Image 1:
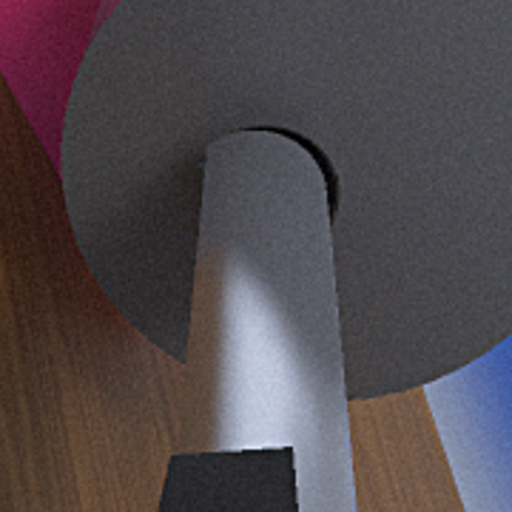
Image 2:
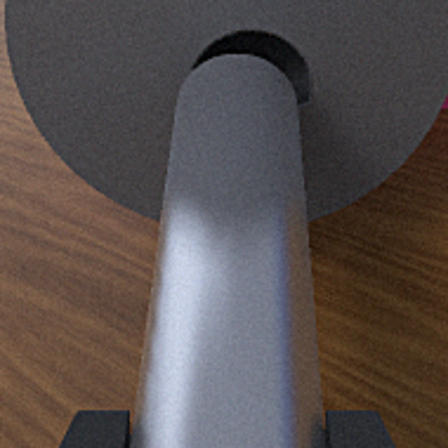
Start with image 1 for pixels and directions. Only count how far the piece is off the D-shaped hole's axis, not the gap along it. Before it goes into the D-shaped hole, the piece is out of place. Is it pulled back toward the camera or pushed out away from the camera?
Pulled back
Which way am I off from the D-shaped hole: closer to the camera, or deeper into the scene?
Closer to the camera.
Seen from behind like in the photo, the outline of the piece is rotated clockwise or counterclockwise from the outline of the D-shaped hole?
clockwise
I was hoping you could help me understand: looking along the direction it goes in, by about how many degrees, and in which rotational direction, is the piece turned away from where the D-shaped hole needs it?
21° clockwise
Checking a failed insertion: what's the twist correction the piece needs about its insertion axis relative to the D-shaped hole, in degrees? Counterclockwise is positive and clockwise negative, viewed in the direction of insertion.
21°
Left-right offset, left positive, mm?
1.7 mm
